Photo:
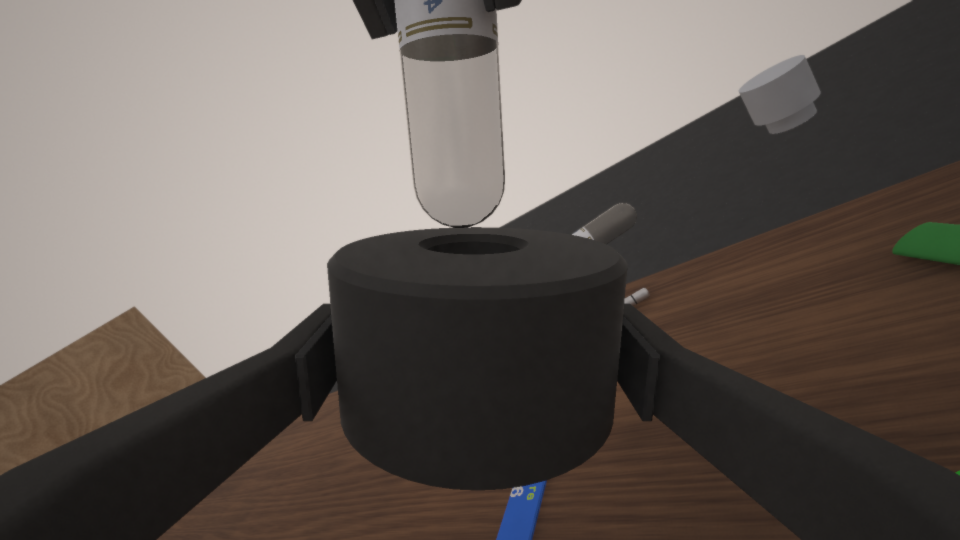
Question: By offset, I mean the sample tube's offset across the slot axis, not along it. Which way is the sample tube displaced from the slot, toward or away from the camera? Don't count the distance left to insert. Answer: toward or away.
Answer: away

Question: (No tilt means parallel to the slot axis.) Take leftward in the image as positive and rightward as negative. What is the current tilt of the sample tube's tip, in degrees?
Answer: -4°

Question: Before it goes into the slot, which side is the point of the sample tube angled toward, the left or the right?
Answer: It's angled toward the right.

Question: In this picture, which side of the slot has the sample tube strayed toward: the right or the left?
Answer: It has strayed toward the left.
